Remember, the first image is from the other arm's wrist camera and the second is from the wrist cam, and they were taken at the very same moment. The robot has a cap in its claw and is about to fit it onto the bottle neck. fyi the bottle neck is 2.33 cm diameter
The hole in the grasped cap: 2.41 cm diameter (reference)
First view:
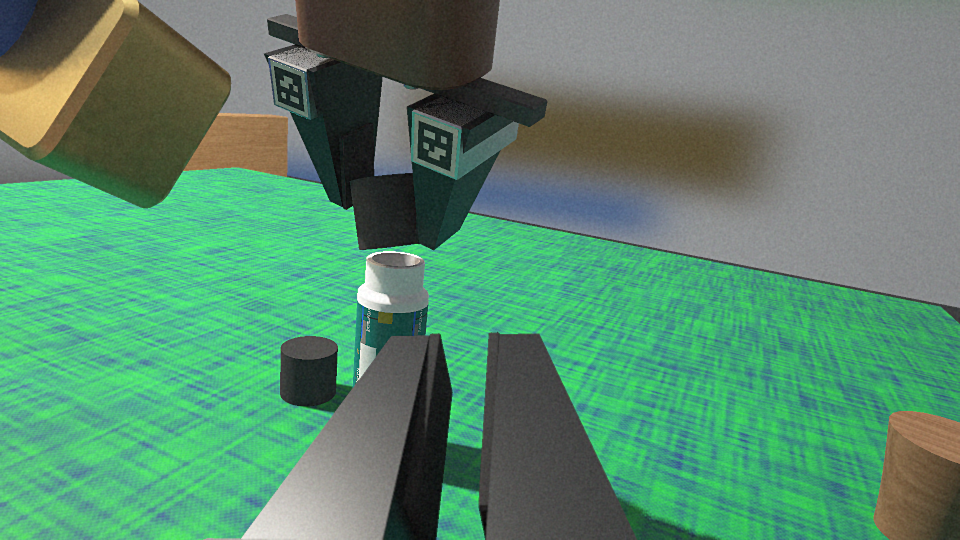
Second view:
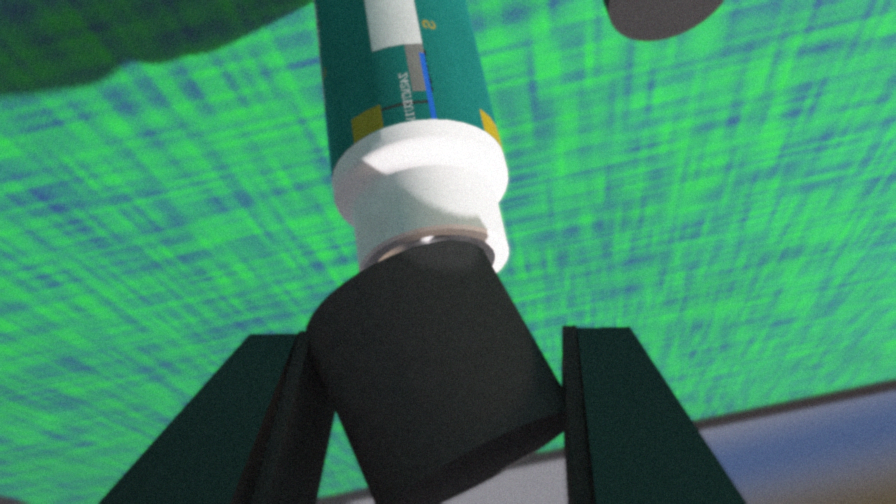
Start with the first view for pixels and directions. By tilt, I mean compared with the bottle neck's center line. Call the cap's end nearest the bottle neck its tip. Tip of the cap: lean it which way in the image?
Left
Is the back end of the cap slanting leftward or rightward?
It slants leftward.
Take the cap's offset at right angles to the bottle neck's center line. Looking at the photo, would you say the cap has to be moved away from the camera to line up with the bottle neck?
Yes
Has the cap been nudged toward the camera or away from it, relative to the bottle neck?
Toward it
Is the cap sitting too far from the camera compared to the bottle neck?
No
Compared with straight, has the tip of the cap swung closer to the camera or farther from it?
closer
